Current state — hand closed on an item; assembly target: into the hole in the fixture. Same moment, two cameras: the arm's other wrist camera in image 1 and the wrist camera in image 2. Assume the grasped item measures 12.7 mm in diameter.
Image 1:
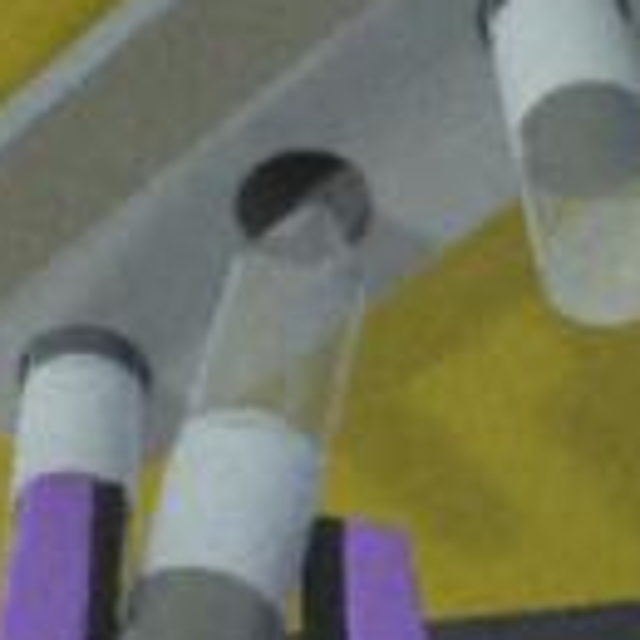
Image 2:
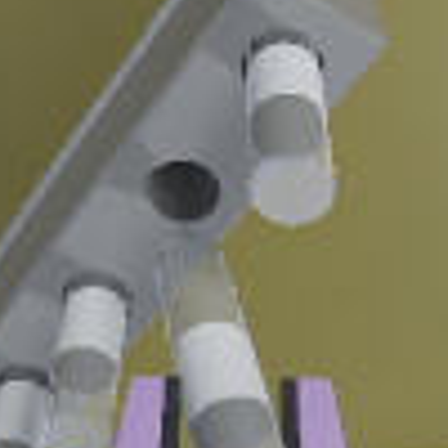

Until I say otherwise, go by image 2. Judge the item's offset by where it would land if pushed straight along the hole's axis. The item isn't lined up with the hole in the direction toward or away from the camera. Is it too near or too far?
Too far
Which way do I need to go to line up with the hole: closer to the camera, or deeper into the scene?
Closer to the camera.
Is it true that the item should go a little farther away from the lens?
No
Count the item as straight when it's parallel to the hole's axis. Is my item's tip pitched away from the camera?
Yes.
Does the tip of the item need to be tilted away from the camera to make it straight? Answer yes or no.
no
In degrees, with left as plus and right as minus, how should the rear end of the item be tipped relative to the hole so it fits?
+10°
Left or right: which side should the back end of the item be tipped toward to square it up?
Left
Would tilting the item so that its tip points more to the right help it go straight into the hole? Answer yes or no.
yes
